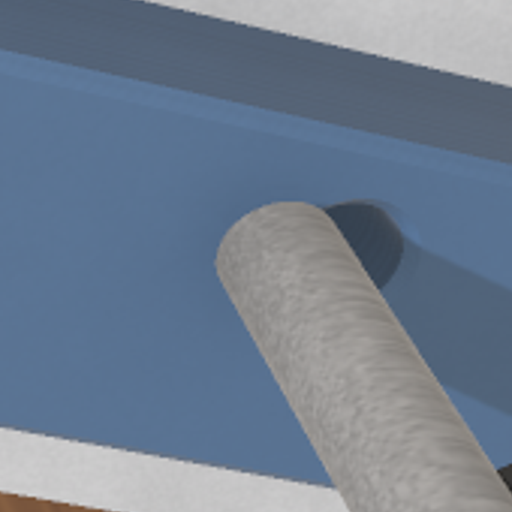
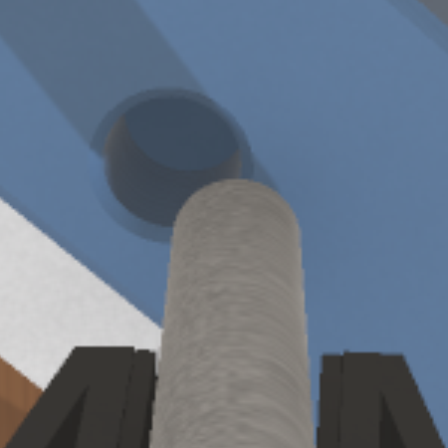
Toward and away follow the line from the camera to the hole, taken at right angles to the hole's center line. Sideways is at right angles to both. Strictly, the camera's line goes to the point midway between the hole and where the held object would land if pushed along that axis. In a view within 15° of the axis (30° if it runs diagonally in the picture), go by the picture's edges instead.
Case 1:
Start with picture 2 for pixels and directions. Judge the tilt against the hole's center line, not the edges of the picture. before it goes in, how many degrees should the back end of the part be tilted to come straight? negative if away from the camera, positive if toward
-3°
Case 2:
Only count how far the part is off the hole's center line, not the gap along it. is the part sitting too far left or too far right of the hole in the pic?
too far right
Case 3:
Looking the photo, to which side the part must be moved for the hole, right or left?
Left
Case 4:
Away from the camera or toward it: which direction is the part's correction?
Toward the camera.
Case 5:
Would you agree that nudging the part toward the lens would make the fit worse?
No
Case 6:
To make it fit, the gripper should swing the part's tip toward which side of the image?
Right
